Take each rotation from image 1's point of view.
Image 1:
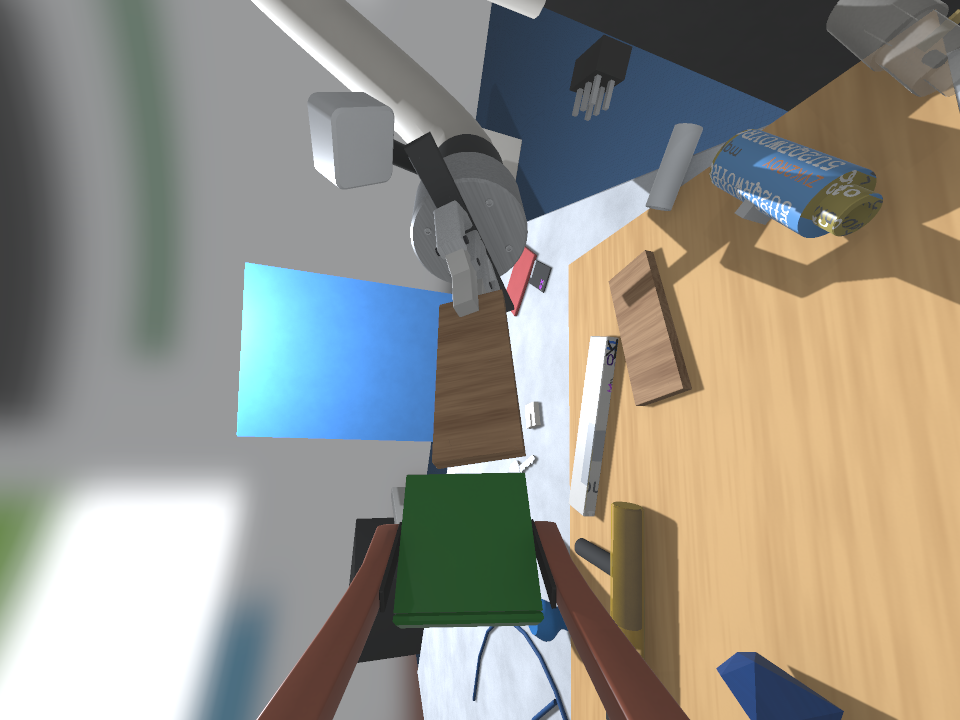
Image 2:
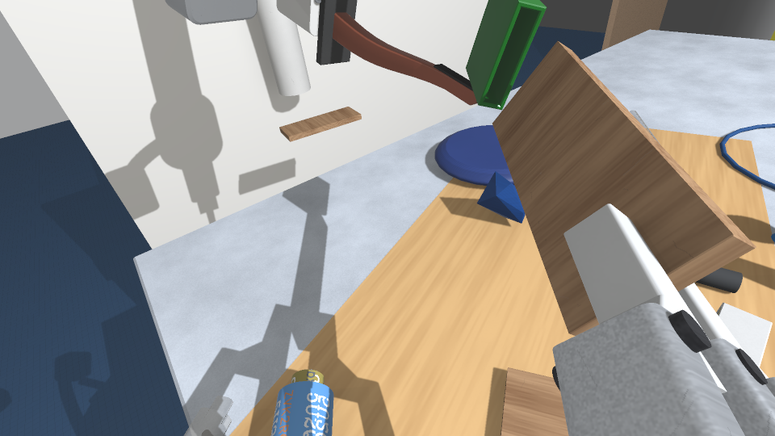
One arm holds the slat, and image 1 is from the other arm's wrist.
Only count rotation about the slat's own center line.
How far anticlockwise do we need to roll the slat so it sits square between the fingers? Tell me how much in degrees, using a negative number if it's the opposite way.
8
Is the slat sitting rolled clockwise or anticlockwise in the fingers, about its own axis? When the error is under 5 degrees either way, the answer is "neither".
clockwise
